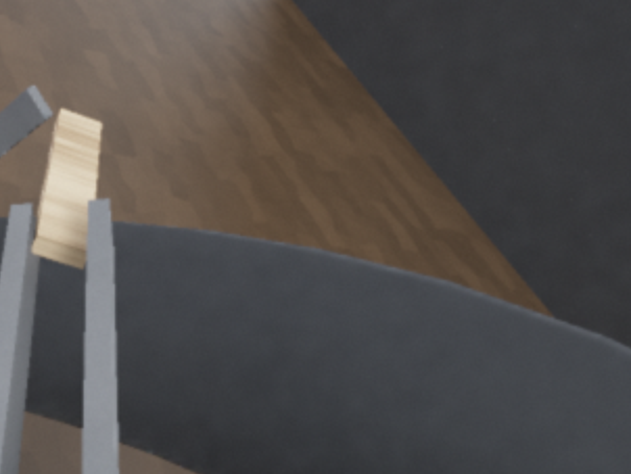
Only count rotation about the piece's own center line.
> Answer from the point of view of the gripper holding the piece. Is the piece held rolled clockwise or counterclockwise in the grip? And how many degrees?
25.2 deg clockwise
